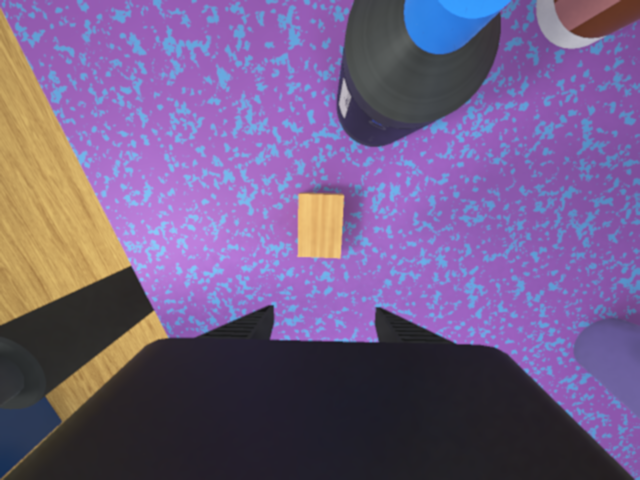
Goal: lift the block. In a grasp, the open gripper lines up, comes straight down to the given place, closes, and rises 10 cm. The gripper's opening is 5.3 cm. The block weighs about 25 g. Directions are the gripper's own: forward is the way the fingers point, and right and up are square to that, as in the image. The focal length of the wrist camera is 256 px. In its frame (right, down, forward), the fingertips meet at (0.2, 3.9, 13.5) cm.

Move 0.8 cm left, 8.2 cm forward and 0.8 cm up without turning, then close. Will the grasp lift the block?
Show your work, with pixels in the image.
Open fingertips: (284, 253) and (347, 254)
Their height above the table: 2.8 cm
Way in: clear.
Between the pads: nothing. They close 0.6 cm short of it.
Answer: No.
